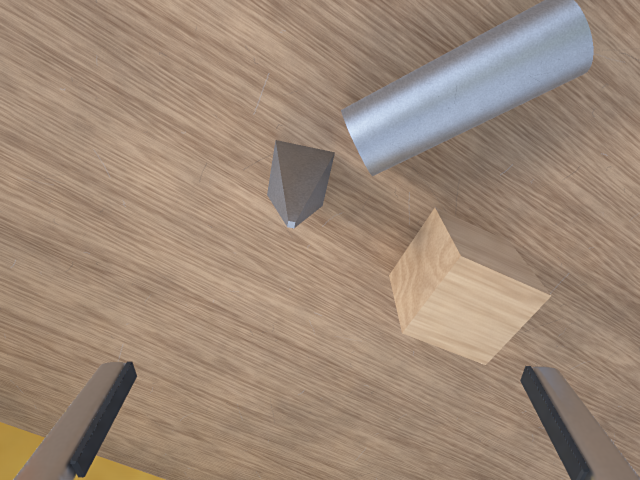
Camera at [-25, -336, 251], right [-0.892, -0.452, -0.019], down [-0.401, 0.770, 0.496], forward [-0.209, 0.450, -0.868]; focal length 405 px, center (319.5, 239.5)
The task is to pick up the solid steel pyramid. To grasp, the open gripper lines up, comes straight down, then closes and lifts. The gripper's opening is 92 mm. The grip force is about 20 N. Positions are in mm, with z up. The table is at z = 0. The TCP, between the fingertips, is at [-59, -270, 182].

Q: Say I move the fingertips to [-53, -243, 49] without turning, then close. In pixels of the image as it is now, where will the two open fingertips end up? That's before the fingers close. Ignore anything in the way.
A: [212, 207] and [379, 208]

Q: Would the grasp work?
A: Yes.
